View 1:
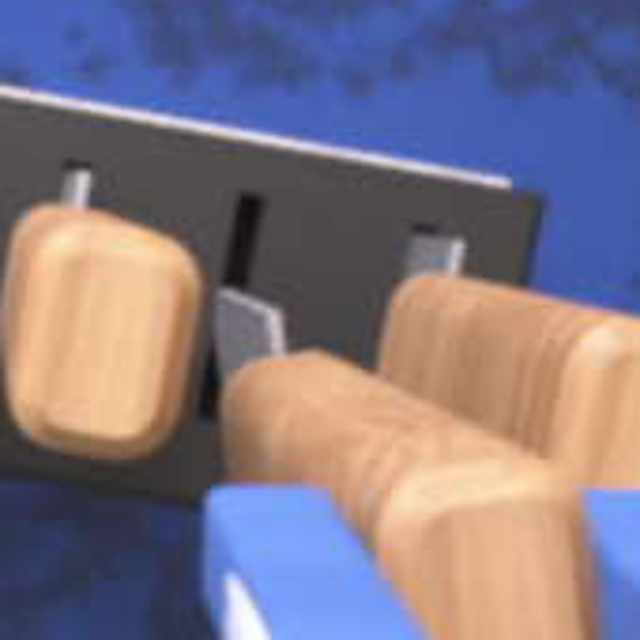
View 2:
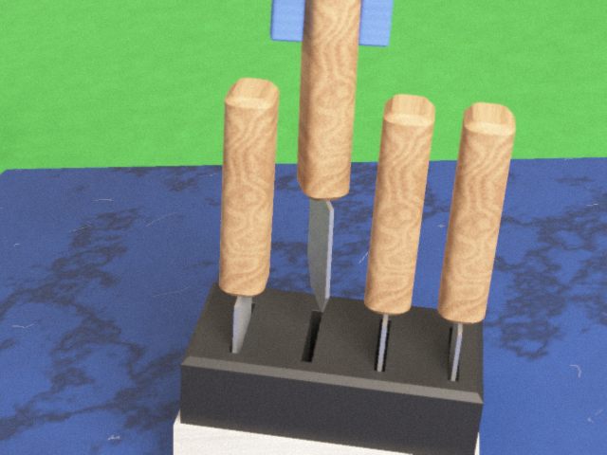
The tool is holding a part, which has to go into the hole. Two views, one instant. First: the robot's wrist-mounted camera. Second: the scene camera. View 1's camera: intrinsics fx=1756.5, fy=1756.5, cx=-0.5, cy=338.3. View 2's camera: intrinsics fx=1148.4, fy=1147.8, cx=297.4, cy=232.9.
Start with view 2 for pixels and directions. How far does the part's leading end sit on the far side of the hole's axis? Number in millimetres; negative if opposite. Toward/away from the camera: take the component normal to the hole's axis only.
+9
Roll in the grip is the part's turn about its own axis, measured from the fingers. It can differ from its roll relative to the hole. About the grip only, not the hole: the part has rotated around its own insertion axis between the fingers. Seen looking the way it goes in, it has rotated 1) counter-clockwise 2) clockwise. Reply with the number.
1
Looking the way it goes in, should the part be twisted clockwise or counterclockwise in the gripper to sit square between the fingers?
It should be twisted clockwise in the gripper.
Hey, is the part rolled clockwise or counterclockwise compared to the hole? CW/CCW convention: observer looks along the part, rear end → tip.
Counterclockwise
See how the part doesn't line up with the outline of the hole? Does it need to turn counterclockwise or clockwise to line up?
clockwise
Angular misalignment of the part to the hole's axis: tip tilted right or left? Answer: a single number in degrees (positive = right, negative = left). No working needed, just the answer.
+1
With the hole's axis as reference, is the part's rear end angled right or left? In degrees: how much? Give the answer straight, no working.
1 degree left
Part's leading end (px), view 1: [225, 393]
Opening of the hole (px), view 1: [230, 309]
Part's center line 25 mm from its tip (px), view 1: [268, 427]
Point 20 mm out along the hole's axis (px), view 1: [258, 325]
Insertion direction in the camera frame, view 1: [-0.02, -0.10, 0.99]
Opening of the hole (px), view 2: [312, 335]
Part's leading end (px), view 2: [316, 298]
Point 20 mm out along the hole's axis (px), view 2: [316, 276]
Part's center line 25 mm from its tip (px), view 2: [320, 224]
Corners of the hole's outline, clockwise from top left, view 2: [312, 309], [322, 311], [311, 362], [300, 360]
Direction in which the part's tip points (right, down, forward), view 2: [-0.03, 0.88, 0.48]
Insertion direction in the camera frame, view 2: [-0.06, 0.87, 0.48]
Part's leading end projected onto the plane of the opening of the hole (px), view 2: [315, 318]
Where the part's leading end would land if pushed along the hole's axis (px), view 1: [217, 386]
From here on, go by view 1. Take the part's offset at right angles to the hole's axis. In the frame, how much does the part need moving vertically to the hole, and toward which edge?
9 mm, toward the top edge
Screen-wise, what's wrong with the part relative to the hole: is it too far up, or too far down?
It's too far down on the screen.
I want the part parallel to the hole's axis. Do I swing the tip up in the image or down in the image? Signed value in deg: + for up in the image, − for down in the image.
0
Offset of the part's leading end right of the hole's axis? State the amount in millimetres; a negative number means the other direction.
-1
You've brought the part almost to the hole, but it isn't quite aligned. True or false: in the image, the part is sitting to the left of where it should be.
True
